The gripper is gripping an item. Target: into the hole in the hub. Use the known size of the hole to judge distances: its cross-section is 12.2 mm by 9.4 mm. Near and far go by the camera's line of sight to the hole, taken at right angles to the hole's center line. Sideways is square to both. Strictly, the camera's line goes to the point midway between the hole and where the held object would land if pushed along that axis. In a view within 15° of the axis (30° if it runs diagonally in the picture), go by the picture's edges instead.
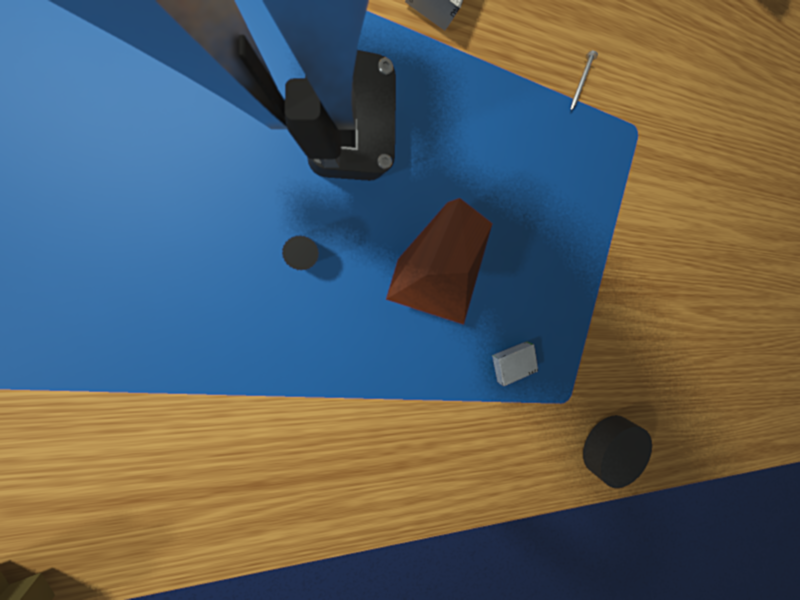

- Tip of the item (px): (331, 154)
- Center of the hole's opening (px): (348, 133)
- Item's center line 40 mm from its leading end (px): (302, 99)
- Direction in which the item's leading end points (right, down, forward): [0.00, 0.00, 1.00]
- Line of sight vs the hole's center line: 18°
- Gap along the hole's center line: 7 mm
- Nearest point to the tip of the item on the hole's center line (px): (350, 128)
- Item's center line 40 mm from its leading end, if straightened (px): (341, 124)

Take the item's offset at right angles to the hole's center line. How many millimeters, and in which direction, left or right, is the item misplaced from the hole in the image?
3 mm, left

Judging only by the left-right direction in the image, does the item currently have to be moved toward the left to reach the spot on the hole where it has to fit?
No

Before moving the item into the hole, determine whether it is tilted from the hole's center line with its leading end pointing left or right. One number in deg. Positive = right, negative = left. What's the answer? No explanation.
+20

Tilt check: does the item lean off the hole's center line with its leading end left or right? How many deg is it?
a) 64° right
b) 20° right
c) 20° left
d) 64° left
b

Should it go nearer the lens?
No

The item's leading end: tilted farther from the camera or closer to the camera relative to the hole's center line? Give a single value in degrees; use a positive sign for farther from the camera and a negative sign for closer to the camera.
-3

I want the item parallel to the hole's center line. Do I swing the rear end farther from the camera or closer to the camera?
Closer
